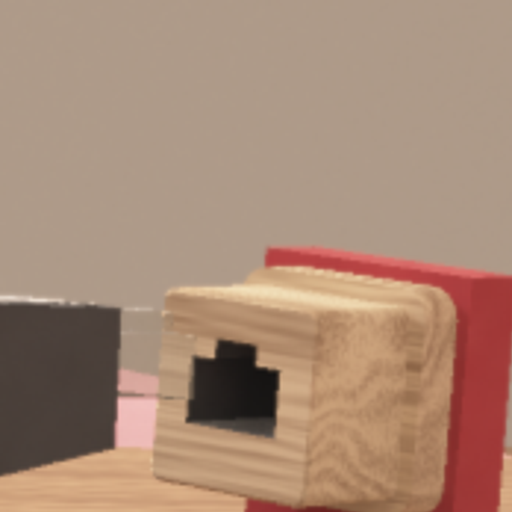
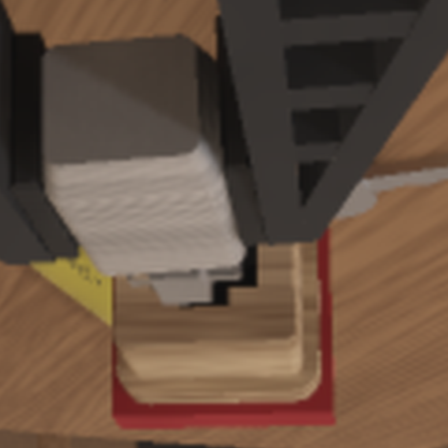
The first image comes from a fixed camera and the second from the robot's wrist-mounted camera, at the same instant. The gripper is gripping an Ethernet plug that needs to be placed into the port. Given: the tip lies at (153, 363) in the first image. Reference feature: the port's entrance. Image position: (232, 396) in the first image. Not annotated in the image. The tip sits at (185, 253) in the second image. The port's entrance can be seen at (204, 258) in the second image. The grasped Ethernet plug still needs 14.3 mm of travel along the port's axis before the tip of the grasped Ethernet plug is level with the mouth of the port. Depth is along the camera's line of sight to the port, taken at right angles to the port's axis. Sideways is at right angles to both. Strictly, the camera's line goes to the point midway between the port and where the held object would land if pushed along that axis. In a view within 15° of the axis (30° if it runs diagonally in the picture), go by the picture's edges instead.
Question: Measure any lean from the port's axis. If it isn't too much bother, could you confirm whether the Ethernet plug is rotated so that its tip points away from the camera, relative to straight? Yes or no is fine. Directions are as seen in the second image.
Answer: Yes
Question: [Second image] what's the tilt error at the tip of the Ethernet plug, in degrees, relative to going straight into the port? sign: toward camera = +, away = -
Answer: -3.0°
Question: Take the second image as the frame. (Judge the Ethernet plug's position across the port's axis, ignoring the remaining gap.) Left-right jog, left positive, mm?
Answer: -1.8 mm
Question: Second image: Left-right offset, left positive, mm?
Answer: 1.8 mm
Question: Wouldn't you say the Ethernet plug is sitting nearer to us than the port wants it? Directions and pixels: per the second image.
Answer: Yes
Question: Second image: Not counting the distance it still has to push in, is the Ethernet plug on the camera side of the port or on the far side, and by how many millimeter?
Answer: On the camera side, 3.7 mm.
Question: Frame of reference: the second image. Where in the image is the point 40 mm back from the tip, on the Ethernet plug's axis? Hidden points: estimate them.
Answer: (129, 120)
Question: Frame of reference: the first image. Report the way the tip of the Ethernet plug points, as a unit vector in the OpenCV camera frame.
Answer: [0.66, 0.07, 0.74]
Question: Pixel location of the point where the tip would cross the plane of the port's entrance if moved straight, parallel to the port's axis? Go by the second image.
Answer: (199, 291)
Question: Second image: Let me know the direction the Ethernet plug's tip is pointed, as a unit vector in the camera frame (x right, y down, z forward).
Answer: [-0.02, 0.31, 0.95]
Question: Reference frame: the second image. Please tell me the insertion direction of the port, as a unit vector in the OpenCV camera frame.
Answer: [-0.01, 0.36, 0.93]
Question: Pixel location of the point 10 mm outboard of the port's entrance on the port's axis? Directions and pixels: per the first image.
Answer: (172, 400)
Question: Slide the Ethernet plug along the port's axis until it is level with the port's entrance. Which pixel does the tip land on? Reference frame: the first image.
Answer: (239, 358)
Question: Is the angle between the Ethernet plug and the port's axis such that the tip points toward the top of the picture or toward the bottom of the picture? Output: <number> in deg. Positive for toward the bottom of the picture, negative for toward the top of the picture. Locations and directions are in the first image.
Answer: 3.1
